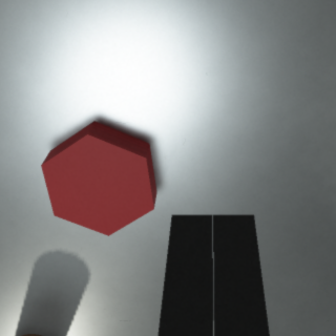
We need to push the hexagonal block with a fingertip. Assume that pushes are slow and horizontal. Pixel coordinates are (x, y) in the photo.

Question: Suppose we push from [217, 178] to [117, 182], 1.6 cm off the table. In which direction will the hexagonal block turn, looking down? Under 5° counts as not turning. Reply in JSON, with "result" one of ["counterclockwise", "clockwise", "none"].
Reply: {"result": "none"}
